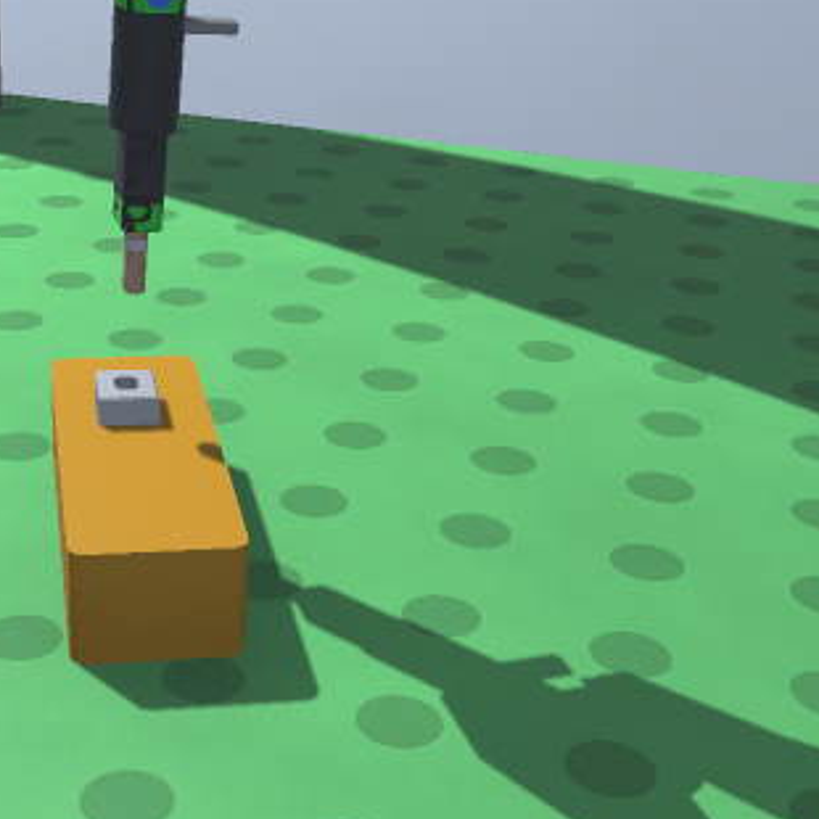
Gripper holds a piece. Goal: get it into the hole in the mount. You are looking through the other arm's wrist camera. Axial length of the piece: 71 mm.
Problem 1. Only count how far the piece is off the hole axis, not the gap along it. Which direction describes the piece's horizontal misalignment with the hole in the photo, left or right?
Right
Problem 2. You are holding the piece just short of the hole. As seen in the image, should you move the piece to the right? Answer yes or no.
No
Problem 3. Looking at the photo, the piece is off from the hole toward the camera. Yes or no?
Yes
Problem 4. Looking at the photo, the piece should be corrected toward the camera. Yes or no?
No
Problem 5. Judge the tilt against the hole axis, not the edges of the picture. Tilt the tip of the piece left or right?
Right
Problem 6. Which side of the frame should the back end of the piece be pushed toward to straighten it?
Left
